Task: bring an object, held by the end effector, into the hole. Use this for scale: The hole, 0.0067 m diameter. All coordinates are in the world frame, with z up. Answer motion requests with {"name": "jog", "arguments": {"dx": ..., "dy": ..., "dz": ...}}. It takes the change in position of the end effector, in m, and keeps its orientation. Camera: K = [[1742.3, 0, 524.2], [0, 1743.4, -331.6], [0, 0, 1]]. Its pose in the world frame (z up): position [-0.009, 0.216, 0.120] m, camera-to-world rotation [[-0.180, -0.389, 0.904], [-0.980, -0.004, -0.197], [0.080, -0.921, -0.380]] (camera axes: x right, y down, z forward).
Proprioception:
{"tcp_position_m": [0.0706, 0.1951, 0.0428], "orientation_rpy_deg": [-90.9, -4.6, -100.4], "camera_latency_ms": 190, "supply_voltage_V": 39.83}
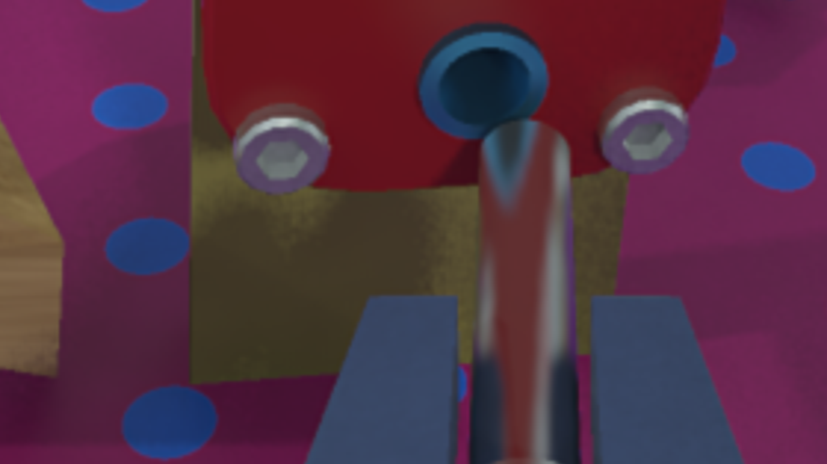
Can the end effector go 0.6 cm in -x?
{"name": "jog", "arguments": {"dx": -0.0060, "dy": 0.0000, "dz": 0.0000}}
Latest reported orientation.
[-90.9, -4.6, -100.4]
